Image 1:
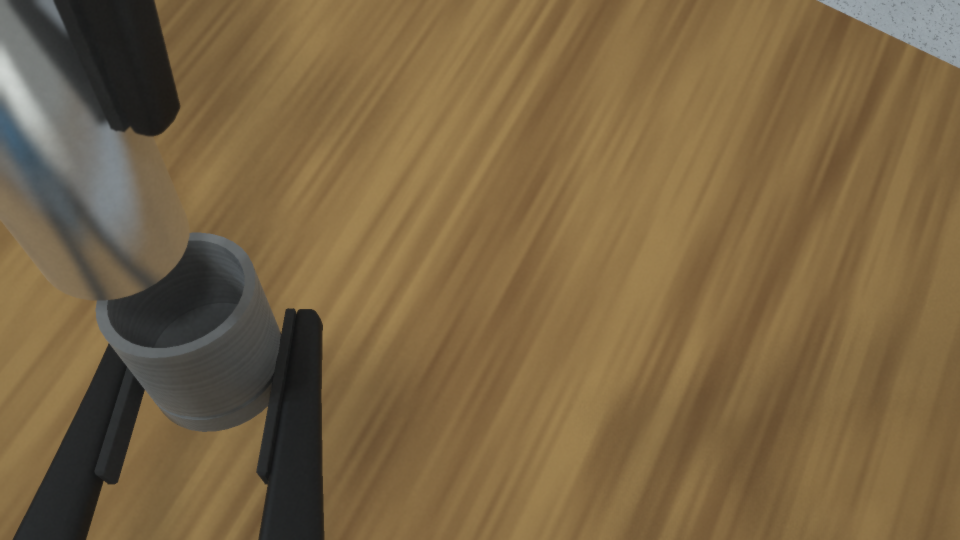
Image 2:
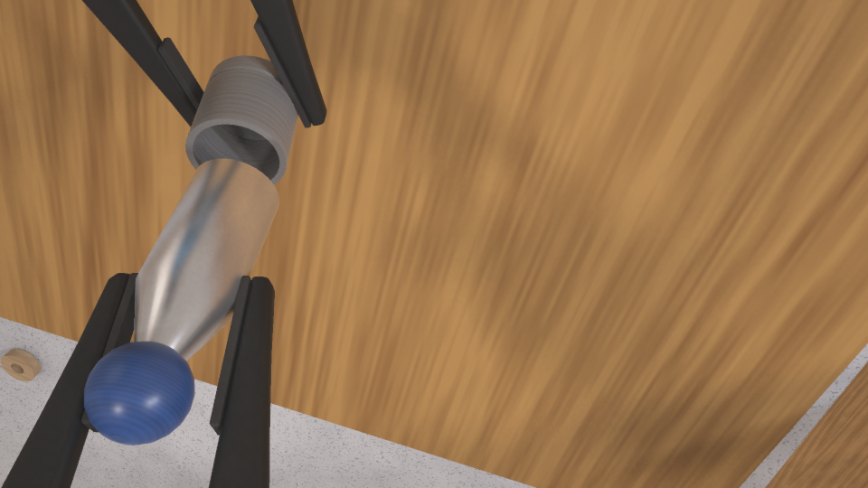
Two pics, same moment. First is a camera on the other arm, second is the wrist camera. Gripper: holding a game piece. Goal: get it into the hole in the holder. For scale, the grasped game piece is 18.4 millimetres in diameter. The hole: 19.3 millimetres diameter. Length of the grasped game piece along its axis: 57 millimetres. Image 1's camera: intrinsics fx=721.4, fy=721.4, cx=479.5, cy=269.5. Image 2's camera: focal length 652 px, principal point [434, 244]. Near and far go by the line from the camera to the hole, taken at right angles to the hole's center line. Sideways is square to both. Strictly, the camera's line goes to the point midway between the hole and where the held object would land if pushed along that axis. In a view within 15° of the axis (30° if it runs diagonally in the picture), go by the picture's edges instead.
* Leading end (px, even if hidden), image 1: [116, 241]
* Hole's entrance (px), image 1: [176, 291]
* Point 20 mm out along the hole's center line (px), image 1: [121, 195]
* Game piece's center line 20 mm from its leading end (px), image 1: [54, 134]
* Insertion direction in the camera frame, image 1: [0.01, 0.61, 0.79]
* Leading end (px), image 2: [237, 190]
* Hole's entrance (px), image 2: [236, 157]
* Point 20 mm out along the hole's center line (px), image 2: [216, 223]
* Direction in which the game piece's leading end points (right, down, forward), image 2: [0.12, -0.73, 0.67]
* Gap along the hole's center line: 12 mm
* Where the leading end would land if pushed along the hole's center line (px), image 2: [248, 151]
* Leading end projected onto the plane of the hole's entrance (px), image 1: [150, 296]

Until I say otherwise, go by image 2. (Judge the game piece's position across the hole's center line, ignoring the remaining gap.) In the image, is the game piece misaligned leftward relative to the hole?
No

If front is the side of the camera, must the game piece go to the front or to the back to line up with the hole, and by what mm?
To the back, 3 mm.

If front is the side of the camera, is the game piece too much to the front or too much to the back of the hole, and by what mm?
Too much to the front, 3 mm.

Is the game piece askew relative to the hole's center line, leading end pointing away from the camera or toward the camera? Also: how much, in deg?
0 deg

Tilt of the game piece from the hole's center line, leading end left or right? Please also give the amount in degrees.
7 deg right

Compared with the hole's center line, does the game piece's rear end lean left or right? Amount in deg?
7 deg left

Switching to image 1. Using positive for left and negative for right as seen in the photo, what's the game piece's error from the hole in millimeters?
+3 mm

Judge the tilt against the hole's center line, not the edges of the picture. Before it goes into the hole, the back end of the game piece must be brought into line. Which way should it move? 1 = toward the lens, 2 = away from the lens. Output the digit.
2

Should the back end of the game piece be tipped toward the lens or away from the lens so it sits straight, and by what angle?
Away from the lens, 7°
